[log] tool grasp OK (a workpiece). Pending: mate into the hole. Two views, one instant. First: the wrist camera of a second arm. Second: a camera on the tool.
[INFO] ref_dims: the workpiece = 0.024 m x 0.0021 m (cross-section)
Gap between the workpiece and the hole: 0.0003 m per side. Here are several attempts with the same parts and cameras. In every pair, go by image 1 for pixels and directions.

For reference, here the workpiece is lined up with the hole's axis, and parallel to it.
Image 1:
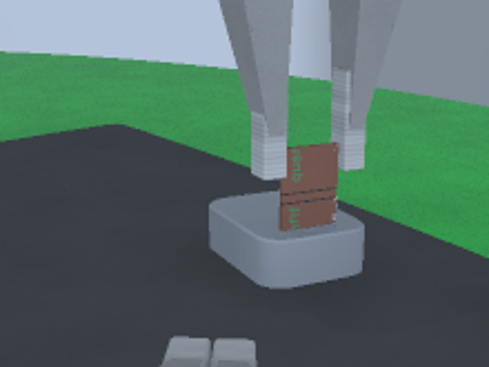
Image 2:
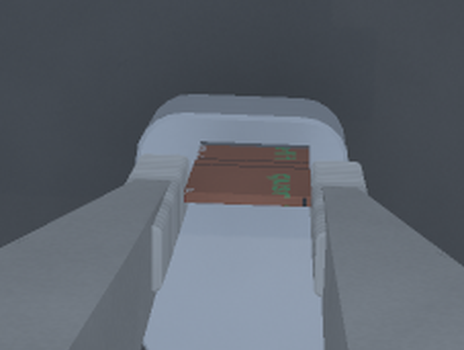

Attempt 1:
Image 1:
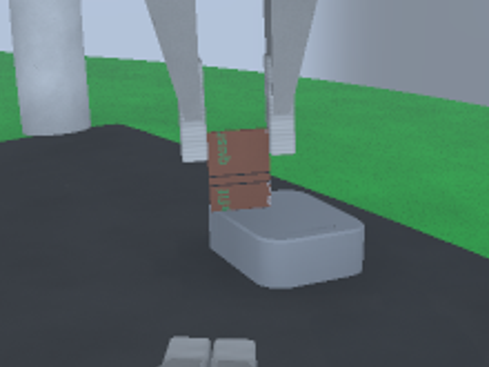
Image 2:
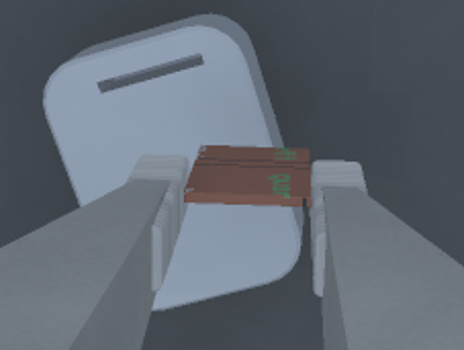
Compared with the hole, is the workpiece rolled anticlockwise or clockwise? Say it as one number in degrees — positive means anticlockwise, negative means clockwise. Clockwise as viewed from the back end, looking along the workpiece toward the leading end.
-19
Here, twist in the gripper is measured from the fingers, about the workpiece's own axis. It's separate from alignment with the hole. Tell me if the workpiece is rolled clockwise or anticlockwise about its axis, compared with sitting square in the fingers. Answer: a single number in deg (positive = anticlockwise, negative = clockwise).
0
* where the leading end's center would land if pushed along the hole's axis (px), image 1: [241, 220]
